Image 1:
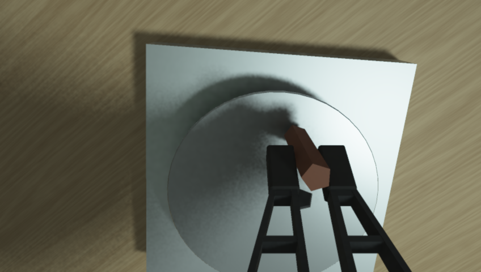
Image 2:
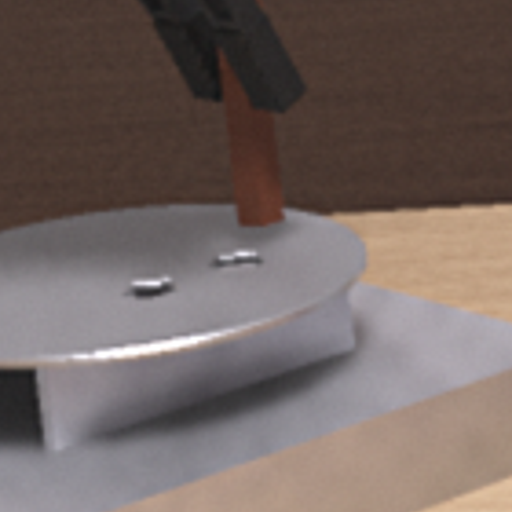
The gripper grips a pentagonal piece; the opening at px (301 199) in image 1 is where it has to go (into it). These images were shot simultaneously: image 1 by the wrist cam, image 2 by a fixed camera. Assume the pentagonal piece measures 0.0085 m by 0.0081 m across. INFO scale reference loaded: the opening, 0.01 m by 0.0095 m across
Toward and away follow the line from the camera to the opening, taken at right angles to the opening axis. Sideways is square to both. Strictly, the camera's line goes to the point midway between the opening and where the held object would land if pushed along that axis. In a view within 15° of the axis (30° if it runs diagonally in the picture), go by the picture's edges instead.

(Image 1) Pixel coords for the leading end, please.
(295, 135)
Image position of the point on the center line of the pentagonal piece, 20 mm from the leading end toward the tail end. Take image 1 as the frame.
(303, 152)
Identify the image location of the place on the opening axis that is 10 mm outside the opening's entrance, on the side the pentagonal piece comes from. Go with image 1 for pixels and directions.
(304, 211)
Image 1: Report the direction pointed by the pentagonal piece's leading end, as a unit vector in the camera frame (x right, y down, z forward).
[-0.01, -0.29, 0.96]
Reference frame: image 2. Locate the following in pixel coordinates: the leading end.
(260, 220)
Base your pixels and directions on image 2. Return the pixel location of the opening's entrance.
(150, 289)
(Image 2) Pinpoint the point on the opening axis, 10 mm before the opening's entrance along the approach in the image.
(143, 233)
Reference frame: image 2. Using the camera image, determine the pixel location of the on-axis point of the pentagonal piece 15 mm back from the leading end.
(251, 139)
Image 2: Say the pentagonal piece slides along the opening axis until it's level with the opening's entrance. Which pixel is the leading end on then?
(263, 241)
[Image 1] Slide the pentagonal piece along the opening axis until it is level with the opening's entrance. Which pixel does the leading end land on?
(293, 132)
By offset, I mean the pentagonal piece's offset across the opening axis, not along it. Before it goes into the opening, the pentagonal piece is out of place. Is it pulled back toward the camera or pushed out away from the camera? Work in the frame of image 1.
Pulled back
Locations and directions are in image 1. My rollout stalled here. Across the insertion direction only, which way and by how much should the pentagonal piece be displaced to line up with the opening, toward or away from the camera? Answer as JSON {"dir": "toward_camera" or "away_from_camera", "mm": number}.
{"dir": "away_from_camera", "mm": 29.3}
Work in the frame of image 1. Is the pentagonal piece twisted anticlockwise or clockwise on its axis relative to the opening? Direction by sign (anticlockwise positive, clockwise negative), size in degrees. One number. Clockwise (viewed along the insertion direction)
4
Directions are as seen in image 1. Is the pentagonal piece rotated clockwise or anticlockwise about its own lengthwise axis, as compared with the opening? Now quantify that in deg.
4° anticlockwise
